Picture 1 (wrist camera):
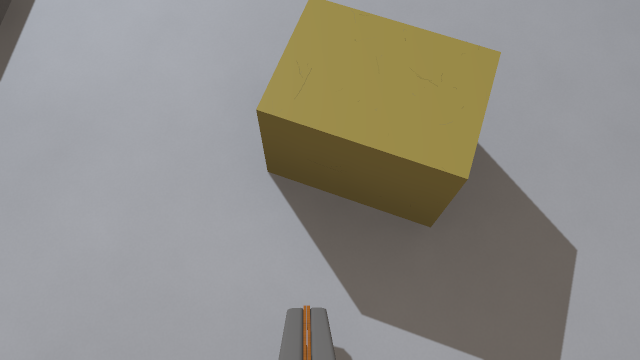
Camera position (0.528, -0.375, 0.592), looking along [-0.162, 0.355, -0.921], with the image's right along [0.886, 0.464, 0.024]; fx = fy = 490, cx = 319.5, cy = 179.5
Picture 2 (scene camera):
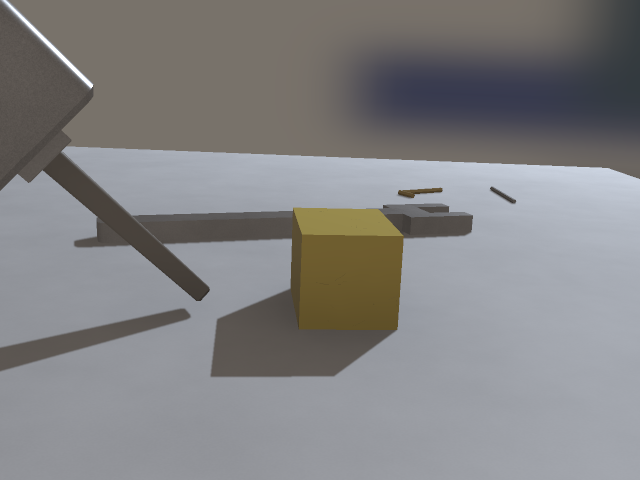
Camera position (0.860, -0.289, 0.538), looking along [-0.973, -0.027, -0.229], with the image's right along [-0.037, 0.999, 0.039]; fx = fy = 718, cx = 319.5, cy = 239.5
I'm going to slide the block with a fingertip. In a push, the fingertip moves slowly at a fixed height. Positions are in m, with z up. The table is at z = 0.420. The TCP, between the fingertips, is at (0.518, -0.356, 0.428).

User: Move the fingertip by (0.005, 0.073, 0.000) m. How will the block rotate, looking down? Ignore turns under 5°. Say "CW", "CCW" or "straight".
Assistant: CCW

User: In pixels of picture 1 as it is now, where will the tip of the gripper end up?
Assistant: (411, 147)

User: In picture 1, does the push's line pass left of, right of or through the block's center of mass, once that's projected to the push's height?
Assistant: Right of it

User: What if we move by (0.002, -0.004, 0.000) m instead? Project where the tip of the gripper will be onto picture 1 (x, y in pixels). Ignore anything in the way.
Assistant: (305, 332)
